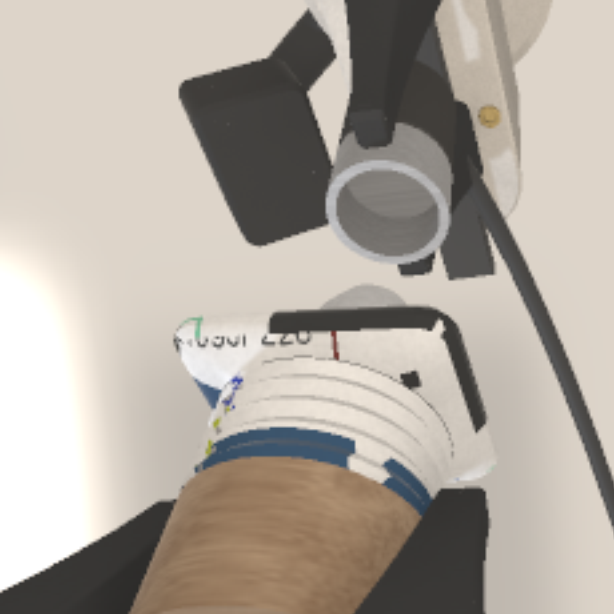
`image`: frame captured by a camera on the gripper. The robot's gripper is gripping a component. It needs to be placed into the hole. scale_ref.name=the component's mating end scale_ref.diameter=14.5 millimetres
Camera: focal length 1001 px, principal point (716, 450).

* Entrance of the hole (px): (388, 214)
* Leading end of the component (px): (375, 310)
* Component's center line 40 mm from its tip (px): (308, 532)
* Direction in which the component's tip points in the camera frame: [-0.02, -0.76, 0.65]
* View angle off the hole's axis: 32°
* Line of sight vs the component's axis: 44°
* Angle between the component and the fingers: 26°
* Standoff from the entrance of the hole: 28.6 mm
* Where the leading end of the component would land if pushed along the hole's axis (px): (390, 207)
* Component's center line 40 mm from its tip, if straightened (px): (346, 514)
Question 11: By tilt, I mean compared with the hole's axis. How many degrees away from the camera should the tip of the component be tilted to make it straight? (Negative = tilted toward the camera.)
7°
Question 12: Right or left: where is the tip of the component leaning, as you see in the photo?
right
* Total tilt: 9°
